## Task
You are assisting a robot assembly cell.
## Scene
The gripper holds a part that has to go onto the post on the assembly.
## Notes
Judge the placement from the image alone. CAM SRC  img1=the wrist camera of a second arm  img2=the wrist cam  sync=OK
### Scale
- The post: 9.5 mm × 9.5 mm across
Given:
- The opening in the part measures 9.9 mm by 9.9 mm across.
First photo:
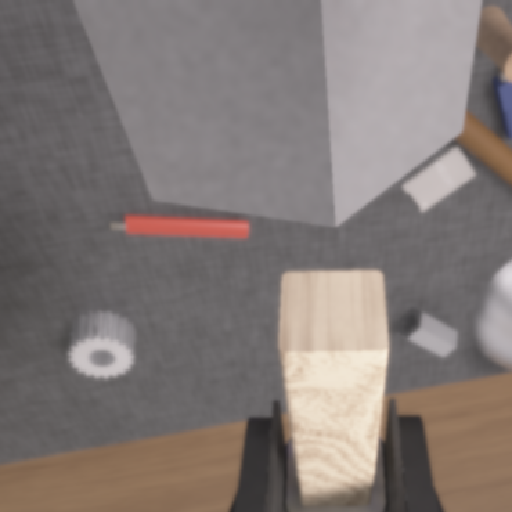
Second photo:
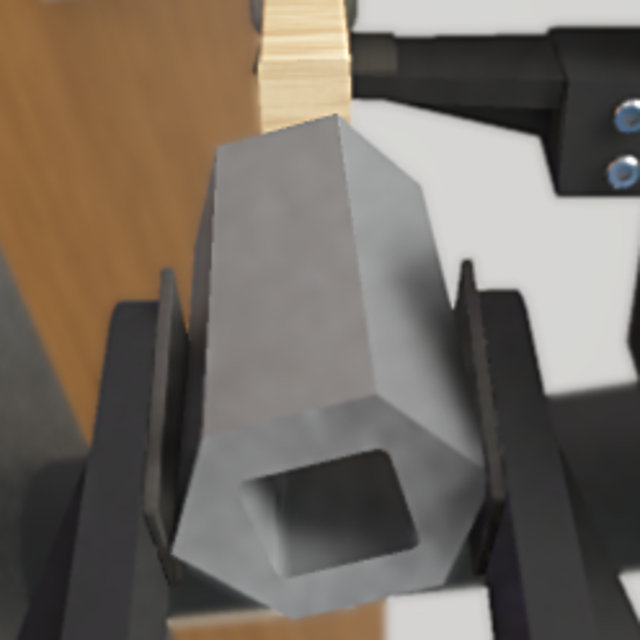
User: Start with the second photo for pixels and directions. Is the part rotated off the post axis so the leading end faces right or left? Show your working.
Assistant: Leading end at [306, 214]
30 mm back along its center line: [326, 456]
If it were straight, that would be at [310, 442]
The difference has a component of 15.5 px right
At about 14.72 px/mm, that's 15.5 / 14.72 = 1.1 mm
Its rear end leans asin(1.1 / 30) = 2° that way, so its leading end points left
Answer: left
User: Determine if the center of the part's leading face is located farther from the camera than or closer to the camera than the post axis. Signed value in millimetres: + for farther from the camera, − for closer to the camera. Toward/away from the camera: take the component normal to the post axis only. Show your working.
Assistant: The second photo: leading end at [306, 214], post at [305, 102]
The first photo: leading end at [291, 117], post at [333, 309]
Let g be the gap along the axis, d the offset away from the second photo's camera, and s the offset to the right in the second photo
s ≈ 0.0 mm
In the second photo it looks 10.2 mm out along the axis: 0.43 g + 0.91 d = 10.2
In the first photo it looks 12.2 mm out along the axis: 0.65 g + 0.01 d - 0.76 s = 12.2
Solving: g = 18.7 mm, d = 2.4 mm
Answer: 2.4
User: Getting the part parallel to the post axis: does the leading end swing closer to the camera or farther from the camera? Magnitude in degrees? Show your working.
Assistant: If it were straight, the part would be seen about 31° from end-on
It's seen about 34° from end-on
Its rear end leans 34 - 31 = 3° farther from the camera, so its leading end points closer to the camera
Answer: farther, 3 degrees
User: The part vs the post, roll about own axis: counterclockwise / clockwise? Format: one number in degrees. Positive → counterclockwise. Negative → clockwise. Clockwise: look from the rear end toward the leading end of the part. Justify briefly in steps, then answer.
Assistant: Across its leading end, its midline runs from [201, 242] to [414, 185]
Matched to the post, that would run from [195, 219] to [417, 208]
So it's rolled about 14° counterclockwise
Answer: 14
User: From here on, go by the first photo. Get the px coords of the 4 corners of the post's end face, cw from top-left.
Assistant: [282, 271], [382, 270], [389, 350], [278, 352]
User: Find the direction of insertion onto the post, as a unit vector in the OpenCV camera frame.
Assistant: [0.01, 0.57, 0.82]
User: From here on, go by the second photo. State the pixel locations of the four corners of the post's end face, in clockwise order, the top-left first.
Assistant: [257, 61], [350, 58], [351, 141], [262, 143]
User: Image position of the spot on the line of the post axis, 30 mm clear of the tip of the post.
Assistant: [308, 260]
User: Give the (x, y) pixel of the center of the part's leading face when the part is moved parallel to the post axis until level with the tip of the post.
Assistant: [305, 123]
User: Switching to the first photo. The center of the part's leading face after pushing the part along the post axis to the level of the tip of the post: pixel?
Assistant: [305, 308]
